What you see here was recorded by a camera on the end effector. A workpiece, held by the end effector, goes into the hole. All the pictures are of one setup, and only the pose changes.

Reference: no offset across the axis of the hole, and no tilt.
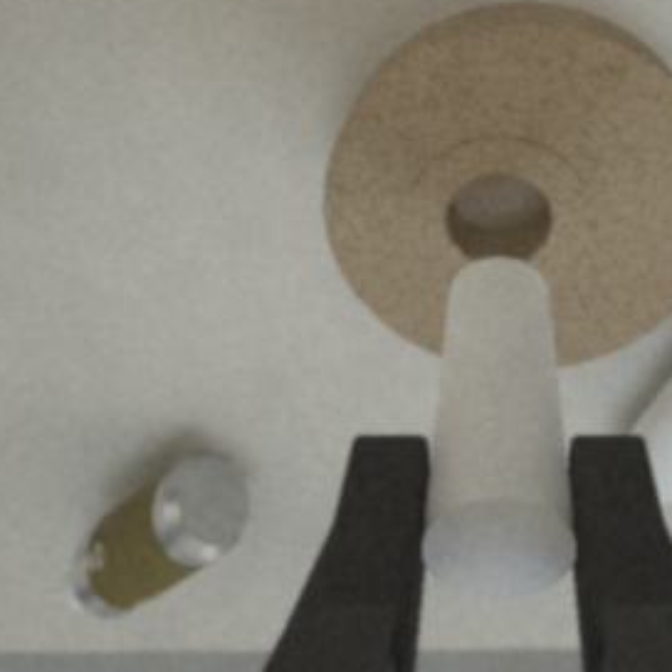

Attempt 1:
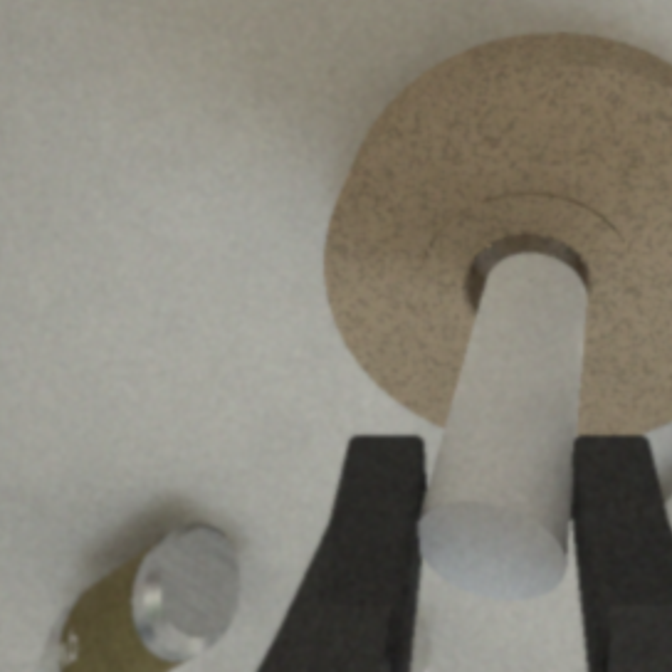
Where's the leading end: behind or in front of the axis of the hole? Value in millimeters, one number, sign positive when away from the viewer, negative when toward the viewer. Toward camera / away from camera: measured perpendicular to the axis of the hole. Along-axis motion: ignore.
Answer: -1.9
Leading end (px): (535, 294)
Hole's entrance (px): (527, 288)

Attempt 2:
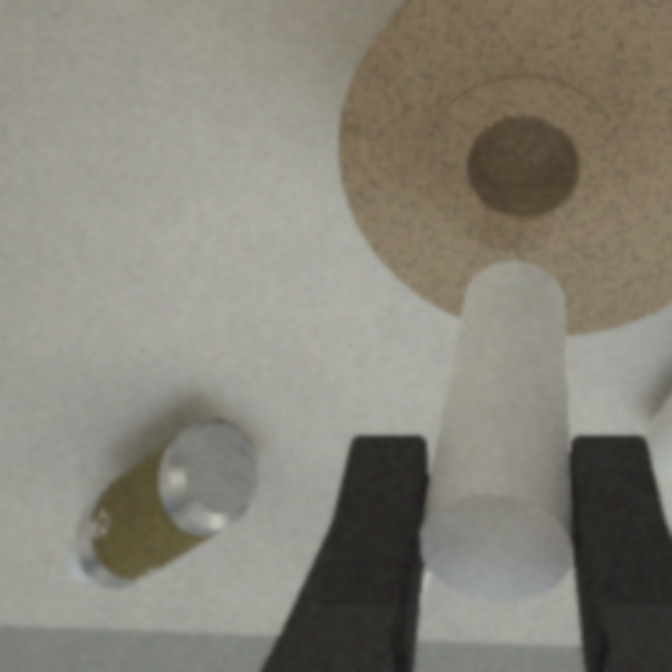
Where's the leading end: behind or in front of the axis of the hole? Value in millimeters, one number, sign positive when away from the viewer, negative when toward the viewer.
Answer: 13.7
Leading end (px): (514, 303)
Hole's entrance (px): (523, 169)

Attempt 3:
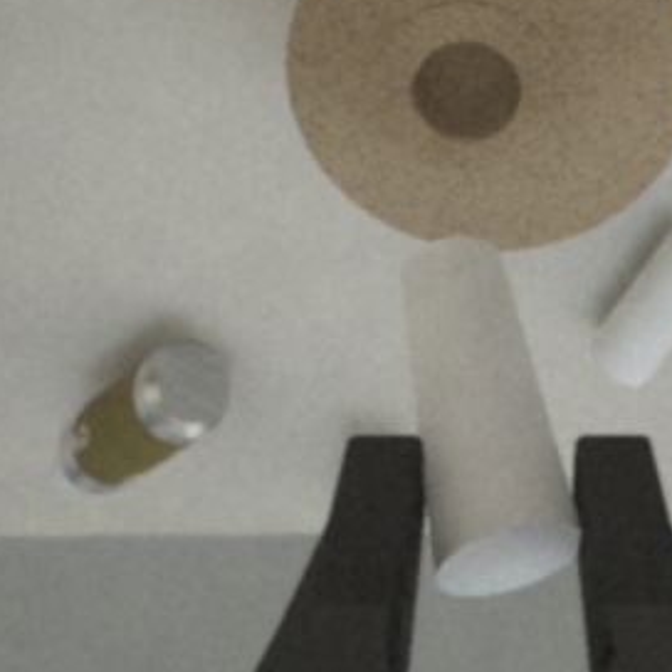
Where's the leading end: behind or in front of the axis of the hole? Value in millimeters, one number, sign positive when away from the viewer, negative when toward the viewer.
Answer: 15.2
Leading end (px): (452, 273)
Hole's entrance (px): (466, 93)

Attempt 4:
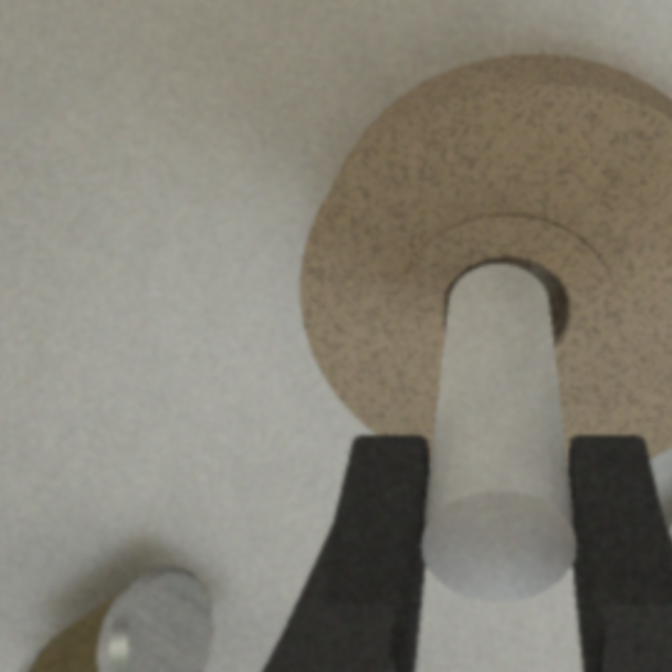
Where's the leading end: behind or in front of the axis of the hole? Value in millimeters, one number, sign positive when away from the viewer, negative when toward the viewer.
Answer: -1.5
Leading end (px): (499, 306)
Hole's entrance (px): (507, 313)

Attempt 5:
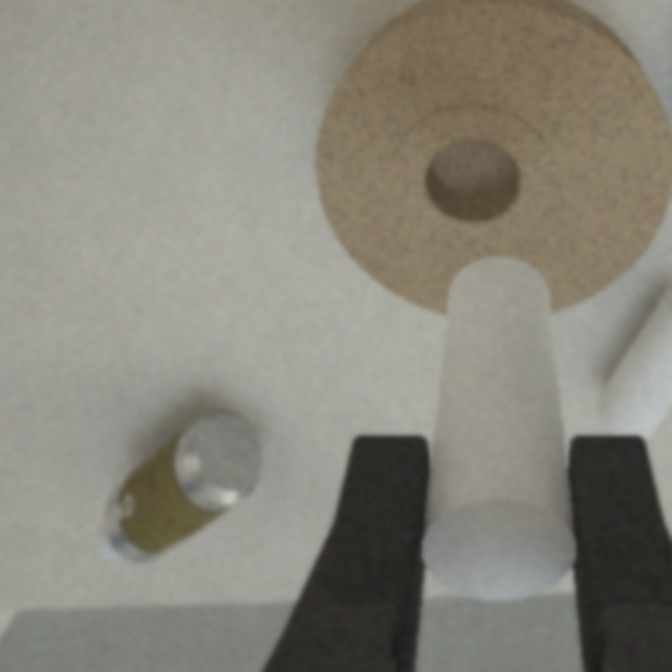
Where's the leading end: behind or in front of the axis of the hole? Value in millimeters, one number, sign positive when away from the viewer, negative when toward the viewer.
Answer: -0.8
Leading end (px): (498, 298)
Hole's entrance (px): (472, 182)

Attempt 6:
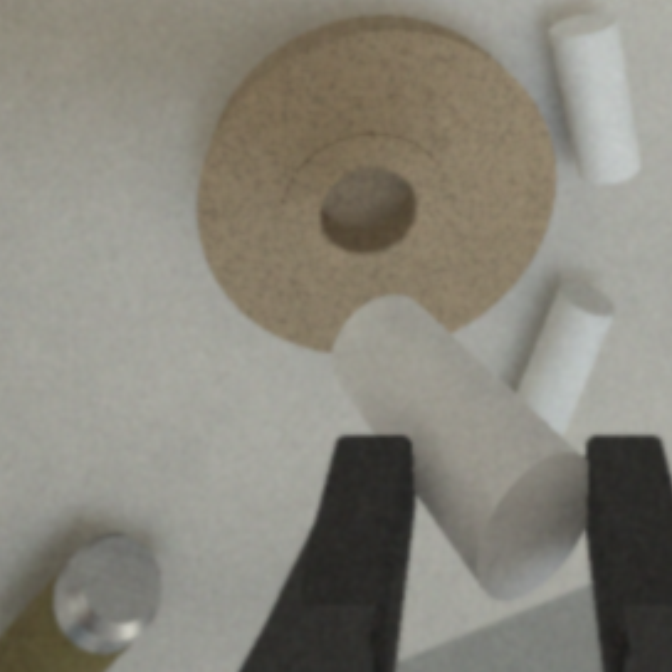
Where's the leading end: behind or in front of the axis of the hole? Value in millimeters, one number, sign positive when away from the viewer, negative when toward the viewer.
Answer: 0.0
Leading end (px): (381, 344)
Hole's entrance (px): (369, 212)

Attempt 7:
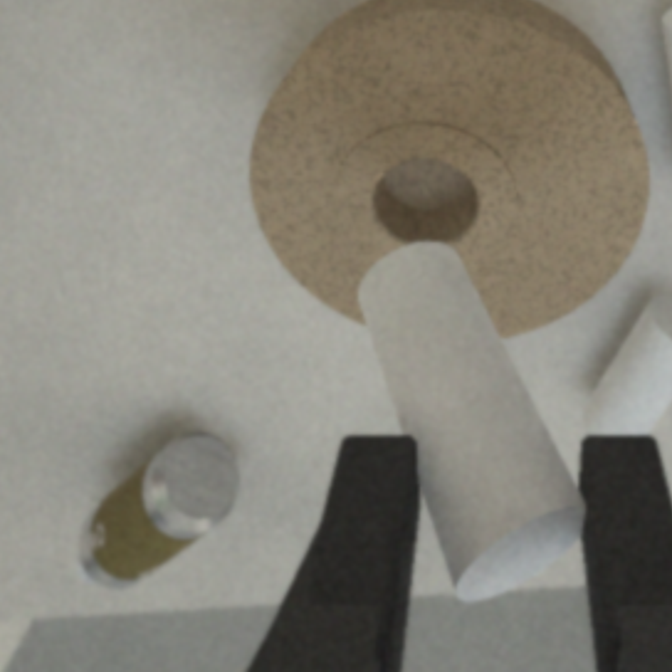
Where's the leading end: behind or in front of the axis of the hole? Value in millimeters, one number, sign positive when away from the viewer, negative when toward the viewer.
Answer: -5.6
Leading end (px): (410, 281)
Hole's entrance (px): (425, 204)
